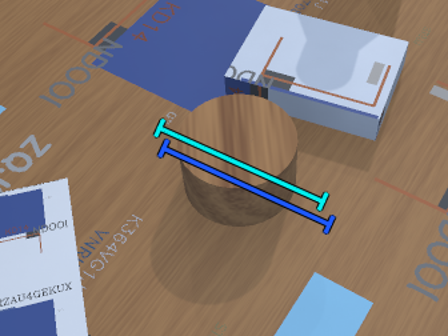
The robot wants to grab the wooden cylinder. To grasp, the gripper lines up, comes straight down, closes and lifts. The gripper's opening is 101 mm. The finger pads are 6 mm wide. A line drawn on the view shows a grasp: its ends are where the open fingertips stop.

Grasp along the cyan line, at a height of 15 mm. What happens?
It's held firmly, and lifts cleanly.
